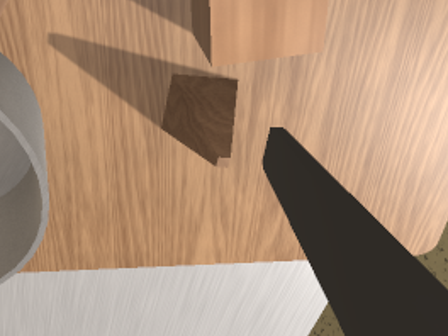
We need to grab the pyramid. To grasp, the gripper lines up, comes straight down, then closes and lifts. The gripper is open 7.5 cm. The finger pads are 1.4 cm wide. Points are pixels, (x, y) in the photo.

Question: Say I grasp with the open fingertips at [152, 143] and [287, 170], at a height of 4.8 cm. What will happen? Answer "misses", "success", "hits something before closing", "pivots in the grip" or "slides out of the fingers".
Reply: success
